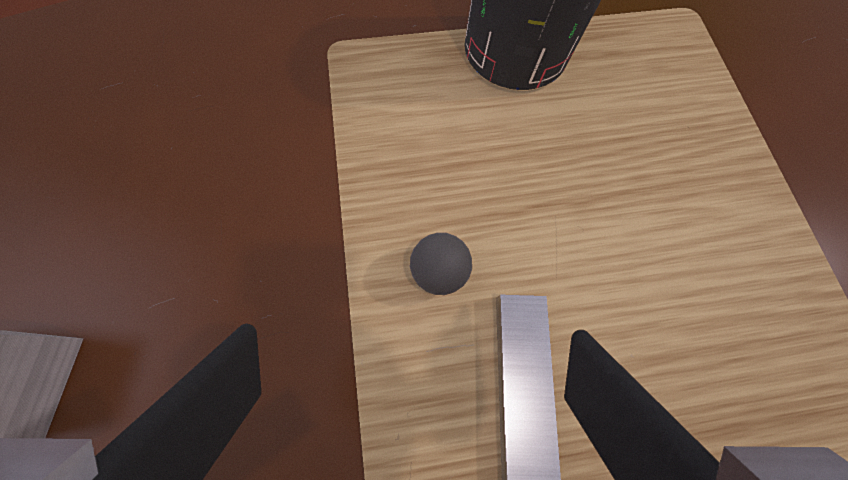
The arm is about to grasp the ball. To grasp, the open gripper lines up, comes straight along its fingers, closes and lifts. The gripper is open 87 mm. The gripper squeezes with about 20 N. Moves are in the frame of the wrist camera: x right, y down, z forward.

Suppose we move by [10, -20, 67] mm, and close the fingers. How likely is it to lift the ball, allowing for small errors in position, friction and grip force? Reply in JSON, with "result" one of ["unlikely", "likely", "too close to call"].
{"result": "unlikely"}

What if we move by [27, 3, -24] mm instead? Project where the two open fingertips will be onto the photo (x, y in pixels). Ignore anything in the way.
[333, 414] and [737, 419]

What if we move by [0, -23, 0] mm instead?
[259, 281] and [567, 287]

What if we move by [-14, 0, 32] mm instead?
[261, 331] and [493, 335]
